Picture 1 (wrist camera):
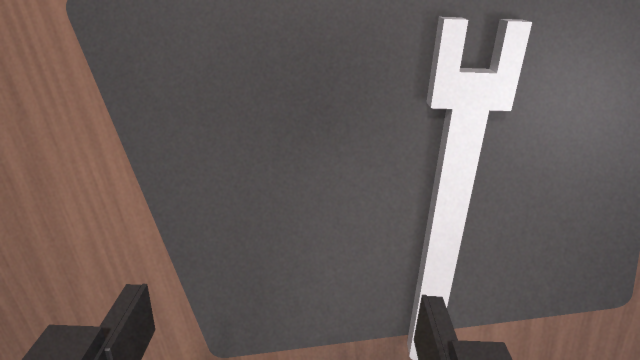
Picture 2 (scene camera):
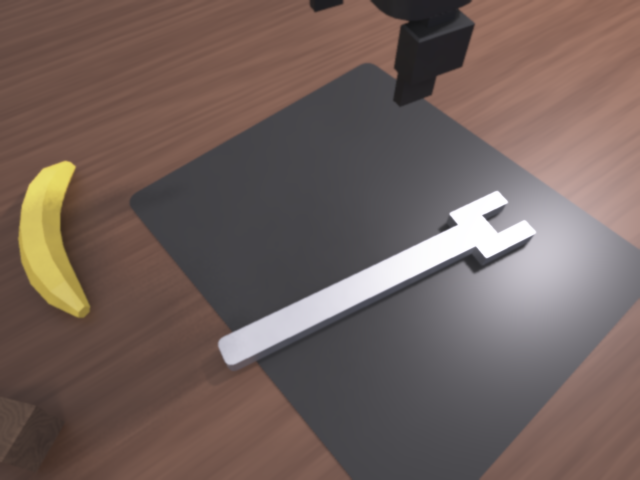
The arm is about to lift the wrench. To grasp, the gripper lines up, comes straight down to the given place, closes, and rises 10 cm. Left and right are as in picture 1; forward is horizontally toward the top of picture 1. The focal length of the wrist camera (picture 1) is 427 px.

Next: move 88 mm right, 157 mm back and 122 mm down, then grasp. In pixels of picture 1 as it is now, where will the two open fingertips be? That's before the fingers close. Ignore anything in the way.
[357, 351] and [480, 356]

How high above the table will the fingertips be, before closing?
4 mm

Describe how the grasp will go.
It swings in the fingers, since they grip too far from its center of mass.
